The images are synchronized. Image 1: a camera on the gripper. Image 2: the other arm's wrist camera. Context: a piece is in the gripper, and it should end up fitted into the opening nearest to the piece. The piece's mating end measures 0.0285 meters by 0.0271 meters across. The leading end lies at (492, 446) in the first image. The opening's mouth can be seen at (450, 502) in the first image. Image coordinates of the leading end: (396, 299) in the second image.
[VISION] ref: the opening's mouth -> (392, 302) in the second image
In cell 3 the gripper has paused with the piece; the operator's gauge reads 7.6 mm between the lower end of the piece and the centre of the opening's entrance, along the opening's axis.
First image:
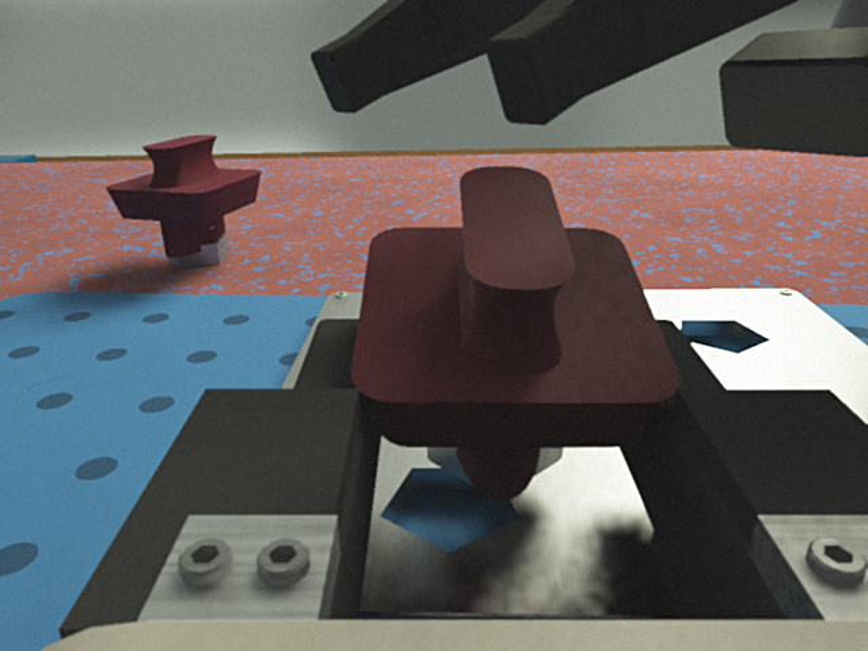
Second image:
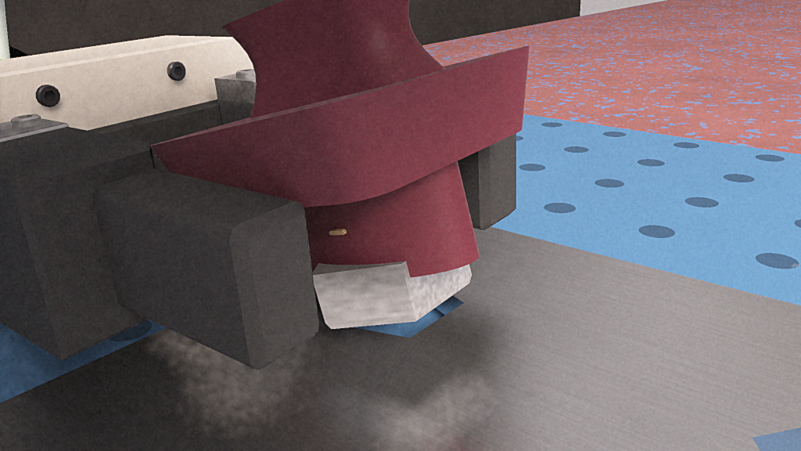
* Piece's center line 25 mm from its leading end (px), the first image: (500, 359)
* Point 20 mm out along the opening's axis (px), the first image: (448, 419)
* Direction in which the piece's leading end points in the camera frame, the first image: [0.00, 0.80, 0.60]
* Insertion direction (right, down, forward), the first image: [0.02, 0.92, 0.38]
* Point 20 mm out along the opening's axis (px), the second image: (388, 213)
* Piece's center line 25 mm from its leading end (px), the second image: (361, 172)
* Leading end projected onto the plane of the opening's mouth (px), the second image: (397, 334)
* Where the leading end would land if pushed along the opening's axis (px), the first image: (492, 475)
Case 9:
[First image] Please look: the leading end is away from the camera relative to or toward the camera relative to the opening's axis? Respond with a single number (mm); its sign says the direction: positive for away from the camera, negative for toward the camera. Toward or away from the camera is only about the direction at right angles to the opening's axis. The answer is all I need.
9.6
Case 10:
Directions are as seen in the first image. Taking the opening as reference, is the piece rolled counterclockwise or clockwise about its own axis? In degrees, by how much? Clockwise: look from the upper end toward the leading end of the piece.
Counterclockwise, 2.1°
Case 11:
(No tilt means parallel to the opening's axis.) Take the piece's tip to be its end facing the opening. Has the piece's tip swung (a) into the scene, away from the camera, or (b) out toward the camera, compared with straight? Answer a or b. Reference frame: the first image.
a
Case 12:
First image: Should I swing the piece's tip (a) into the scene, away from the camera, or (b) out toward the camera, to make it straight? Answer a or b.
b
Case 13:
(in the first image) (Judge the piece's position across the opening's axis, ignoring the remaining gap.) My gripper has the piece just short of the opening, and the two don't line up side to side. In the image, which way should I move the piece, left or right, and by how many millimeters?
Left, 9.1 mm
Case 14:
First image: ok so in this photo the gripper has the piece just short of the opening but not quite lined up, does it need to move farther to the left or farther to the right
farther to the left
